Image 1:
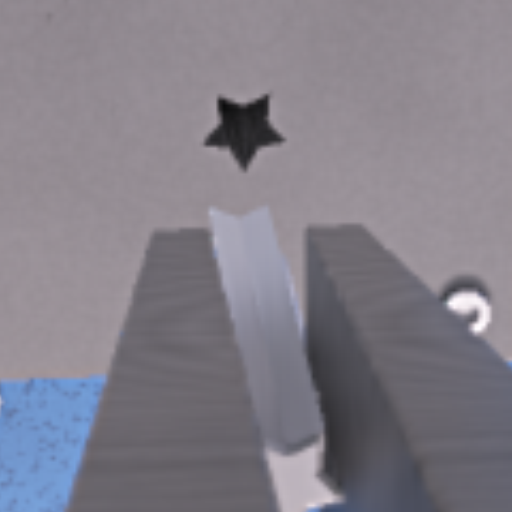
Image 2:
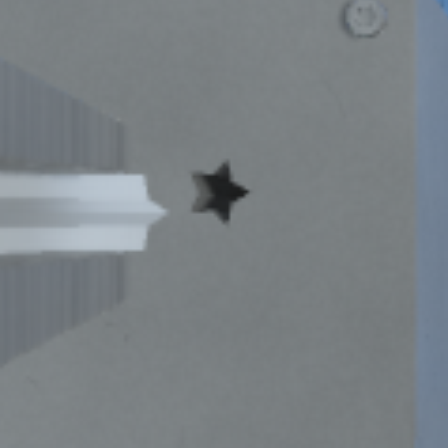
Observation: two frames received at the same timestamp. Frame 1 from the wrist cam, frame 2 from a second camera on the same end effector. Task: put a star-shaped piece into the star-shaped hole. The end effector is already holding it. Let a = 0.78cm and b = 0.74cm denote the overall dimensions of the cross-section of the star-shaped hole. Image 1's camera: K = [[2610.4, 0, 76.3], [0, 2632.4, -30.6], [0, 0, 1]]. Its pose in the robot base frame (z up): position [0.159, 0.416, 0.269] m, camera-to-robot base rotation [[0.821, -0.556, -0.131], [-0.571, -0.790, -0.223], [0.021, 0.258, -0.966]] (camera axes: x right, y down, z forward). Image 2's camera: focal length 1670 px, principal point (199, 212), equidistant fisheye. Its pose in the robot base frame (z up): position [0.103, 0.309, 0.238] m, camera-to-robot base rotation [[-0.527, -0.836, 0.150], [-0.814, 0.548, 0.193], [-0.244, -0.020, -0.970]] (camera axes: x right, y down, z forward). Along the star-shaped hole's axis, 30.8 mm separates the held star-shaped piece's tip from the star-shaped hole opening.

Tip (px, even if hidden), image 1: (238, 243)
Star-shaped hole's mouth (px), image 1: (243, 129)
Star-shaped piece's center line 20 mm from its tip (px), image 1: (255, 325)
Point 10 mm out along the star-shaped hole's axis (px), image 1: (253, 166)
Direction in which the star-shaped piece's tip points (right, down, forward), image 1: [0.00, -0.19, 0.98]
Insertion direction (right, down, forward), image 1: [-0.02, -0.26, 0.97]
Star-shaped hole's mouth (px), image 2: (217, 192)
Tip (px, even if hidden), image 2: (133, 212)
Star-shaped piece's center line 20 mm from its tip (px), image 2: (54, 212)
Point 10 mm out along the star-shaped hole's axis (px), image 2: (196, 189)
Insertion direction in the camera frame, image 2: [0.24, 0.02, 0.97]
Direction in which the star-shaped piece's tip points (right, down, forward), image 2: [0.31, 0.00, 0.95]
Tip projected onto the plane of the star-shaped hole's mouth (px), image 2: (207, 217)
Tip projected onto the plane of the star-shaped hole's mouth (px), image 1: (210, 118)

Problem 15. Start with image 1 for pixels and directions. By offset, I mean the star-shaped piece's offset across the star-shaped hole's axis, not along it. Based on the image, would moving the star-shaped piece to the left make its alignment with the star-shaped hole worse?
Yes

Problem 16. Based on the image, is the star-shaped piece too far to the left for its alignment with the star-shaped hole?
Yes

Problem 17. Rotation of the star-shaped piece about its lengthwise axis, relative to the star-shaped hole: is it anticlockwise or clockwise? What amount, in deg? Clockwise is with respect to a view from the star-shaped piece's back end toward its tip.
0°

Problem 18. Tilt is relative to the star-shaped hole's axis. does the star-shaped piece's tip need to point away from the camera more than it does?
no

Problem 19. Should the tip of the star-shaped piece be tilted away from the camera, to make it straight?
No

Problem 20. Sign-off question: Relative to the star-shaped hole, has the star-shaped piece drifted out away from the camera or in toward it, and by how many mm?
In toward the camera, 2 mm

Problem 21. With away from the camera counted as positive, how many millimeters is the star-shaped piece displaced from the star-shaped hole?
-2 mm
